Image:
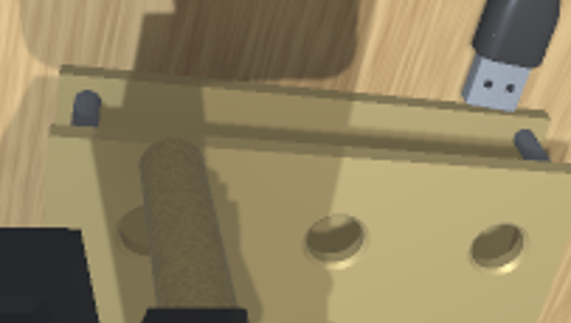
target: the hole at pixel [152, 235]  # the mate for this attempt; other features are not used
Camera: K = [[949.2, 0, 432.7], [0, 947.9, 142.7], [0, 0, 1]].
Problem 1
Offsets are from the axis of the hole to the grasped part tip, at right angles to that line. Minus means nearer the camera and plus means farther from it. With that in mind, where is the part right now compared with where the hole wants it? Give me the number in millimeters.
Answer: -17 mm
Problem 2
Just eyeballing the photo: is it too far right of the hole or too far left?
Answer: It's too far right.
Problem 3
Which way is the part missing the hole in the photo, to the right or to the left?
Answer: It's missing it to the right.
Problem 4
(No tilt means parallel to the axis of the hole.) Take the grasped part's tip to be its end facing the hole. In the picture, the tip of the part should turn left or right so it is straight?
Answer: right
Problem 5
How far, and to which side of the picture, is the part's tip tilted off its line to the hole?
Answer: 4° to the left
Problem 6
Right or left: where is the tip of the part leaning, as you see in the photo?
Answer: left
